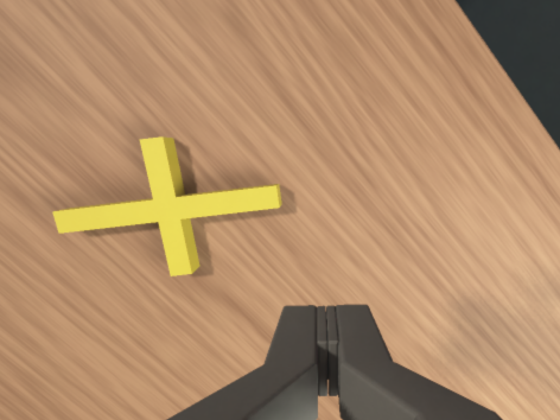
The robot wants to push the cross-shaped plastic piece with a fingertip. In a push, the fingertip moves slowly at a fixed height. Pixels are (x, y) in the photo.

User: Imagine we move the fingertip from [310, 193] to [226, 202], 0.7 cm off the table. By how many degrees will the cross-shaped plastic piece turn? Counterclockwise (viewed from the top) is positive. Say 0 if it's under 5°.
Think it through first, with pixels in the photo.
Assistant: In the photo, it goes mostly left.
The center of mass is at [172, 207].
The push's line passes through the center of mass.
Pushing left, through the center of mass, slides it with almost no turn.
Answer: 0
